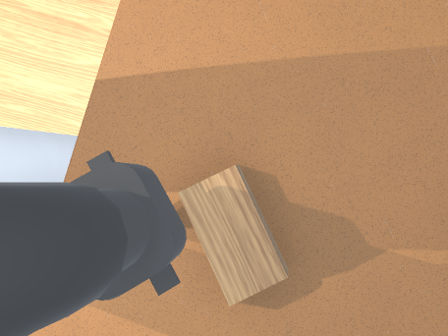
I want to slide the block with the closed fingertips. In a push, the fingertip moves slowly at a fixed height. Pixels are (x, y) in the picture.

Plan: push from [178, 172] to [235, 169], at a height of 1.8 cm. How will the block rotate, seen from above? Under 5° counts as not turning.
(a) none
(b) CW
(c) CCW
b

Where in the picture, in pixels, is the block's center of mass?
[234, 232]

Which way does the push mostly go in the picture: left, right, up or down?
right
